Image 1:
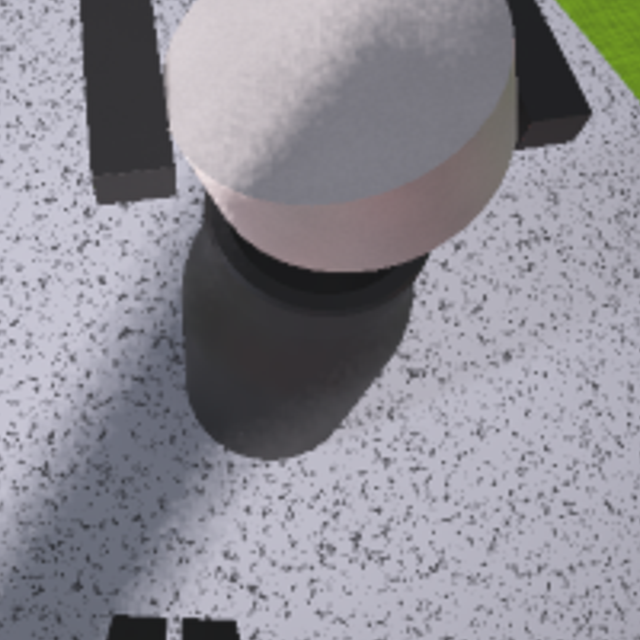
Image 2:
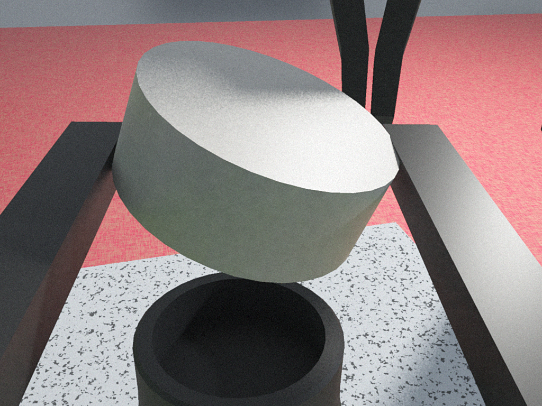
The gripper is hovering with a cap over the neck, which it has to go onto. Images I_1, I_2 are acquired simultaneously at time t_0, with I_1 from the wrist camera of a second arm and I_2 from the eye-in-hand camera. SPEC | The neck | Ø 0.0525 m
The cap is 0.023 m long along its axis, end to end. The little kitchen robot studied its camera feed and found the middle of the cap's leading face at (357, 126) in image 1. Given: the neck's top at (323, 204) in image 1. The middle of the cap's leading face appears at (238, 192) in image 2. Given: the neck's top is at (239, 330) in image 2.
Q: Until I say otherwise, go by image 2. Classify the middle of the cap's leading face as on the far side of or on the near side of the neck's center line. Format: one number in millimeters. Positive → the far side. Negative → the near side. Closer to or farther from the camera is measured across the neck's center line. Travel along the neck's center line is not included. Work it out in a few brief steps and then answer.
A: Image 2: lower end at (238, 192), neck at (239, 330)
Image 1: lower end at (357, 126), neck at (323, 204)
Let g be the gap along the axis, d the offset away from image 2's camera, and s the offset to the right in image 2
s ≈ 0.2 mm
In image 2 it looks 30.4 mm out along the axis: 0.74 g + 0.67 d = 30.4
In image 1 it looks 14.8 mm out along the axis: 0.5 g - 0.76 d - 0.42 s = 14.8
Solving: g = 36.9 mm, d = 4.7 mm
Final answer: 4.7
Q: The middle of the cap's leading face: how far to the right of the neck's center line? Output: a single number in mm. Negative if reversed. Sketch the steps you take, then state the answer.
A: Lower end at (238, 192), neck at (239, 330)
Gap along the axis ≈ 36.7 mm
Pushed straight on, it lands at (239, 318)
Its miss has a component of 0.7 px right
Scale that way ≈ 3.96 px/mm
Offset = 0.7 / 3.96 = 0.2 mm
Final answer: 0.2
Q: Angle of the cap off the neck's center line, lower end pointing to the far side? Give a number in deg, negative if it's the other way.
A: 6
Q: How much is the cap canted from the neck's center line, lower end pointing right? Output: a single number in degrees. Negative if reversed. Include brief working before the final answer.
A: Lower end at (238, 192)
20 mm back along its center line: (269, 117)
If it were straight, that would be at (237, 108)
The difference has a component of 31.9 px right
At about 4.81 px/mm, that's 31.9 / 4.81 = 6.6 mm
Its back end leans asin(6.6 / 20) = 19° that way, so its lower end points left
Final answer: -19
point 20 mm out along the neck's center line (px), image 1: (337, 155)
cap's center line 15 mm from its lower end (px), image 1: (340, 74)
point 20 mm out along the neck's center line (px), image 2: (238, 265)
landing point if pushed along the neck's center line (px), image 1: (327, 222)
